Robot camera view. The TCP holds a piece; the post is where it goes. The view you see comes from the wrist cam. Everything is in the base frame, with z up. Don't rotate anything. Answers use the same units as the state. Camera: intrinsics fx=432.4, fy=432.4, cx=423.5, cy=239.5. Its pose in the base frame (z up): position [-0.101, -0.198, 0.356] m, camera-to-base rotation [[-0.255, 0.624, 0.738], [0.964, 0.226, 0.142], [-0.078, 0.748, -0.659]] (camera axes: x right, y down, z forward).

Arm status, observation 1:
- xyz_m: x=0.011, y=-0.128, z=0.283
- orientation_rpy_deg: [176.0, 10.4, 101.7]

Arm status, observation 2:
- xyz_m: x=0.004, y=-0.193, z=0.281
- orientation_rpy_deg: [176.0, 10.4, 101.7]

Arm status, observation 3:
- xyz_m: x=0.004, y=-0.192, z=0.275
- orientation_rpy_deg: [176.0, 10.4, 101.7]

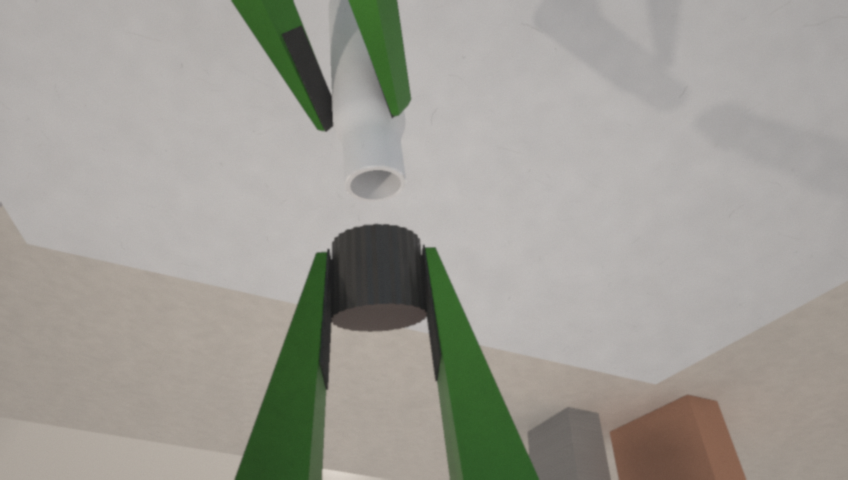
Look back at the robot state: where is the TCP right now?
x=0.004, y=-0.192, z=0.275

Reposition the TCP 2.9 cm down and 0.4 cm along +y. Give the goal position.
x=0.004, y=-0.188, z=0.246

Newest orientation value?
[176.0, 10.4, 101.7]
